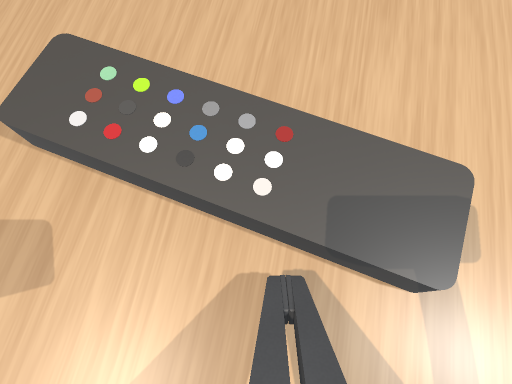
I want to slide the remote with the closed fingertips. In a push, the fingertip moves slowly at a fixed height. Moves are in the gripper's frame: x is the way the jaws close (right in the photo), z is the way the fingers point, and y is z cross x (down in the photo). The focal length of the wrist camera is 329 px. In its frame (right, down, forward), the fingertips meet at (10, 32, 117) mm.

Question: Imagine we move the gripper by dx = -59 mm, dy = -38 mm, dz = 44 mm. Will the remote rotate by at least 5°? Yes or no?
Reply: Yes

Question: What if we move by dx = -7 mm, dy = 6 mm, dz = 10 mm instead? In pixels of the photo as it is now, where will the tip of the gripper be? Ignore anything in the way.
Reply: (263, 275)

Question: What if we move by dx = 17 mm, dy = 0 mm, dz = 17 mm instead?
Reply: (323, 250)
